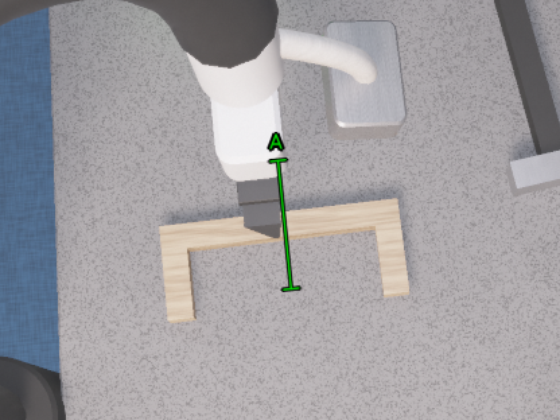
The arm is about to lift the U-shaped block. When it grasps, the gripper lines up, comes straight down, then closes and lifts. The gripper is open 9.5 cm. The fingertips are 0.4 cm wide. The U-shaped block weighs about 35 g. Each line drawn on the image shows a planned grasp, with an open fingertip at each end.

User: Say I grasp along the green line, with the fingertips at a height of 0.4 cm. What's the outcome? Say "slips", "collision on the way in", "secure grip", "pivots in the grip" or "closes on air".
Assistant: secure grip
